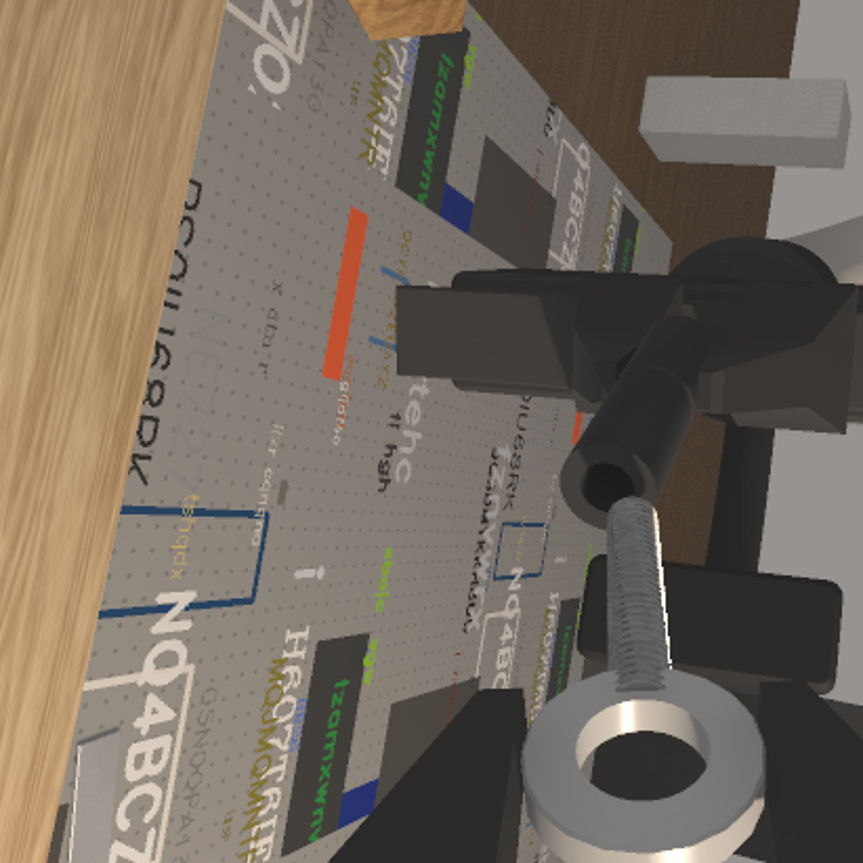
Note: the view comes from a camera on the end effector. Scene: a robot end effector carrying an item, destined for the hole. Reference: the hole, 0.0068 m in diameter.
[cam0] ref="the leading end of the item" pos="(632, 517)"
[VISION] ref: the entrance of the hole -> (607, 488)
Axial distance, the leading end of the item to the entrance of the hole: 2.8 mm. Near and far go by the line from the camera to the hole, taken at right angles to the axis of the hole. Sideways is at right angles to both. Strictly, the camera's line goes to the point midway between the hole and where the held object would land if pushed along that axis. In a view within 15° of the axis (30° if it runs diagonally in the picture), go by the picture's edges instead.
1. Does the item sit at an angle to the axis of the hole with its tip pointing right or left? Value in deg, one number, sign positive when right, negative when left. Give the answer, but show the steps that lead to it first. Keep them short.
Tip at (632, 517)
30 mm back along its center line: (640, 697)
If it were straight, that would be at (553, 687)
The difference has a component of 82.0 px right
At about 11.16 px/mm, that's 82.0 / 11.16 = 7.3 mm
Its back end leans asin(7.3 / 30) = 14° that way, so its tip points left
=> -14
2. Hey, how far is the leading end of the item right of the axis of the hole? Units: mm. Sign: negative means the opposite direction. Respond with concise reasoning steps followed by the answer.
Tip at (632, 517), hole at (607, 488)
Gap along the axis ≈ 2.8 mm
Pushed straight in, it lands at (637, 505)
Its miss has a component of 34.6 px right
Scale that way ≈ 8.38 px/mm
Offset = 34.6 / 8.38 = 4.1 mm
=> +4.1
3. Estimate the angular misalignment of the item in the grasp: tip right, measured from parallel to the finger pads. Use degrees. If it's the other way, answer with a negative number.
-1
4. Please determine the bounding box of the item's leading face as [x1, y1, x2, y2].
[607, 495, 656, 537]
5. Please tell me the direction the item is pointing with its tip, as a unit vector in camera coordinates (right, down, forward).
[-0.02, -0.46, 0.89]
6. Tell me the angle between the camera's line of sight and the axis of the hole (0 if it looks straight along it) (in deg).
33°
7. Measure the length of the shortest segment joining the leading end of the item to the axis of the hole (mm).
4.1 mm
